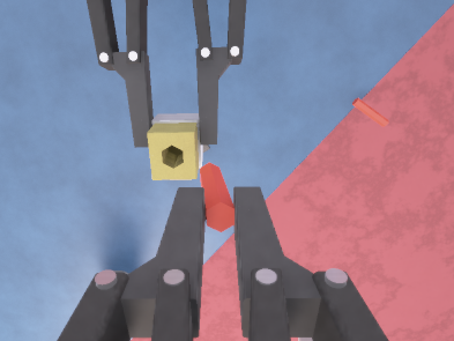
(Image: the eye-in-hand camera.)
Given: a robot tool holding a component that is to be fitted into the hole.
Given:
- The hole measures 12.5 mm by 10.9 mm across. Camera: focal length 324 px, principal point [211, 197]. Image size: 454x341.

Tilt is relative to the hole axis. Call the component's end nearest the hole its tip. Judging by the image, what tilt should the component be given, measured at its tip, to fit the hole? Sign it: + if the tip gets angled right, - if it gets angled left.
3.6°

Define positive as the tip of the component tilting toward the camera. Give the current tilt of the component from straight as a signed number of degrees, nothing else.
-6.3

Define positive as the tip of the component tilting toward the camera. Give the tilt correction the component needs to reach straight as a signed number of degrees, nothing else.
6.3

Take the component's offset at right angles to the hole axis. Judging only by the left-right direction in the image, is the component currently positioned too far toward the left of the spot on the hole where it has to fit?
No

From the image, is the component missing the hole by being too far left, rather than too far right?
No

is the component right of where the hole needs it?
yes
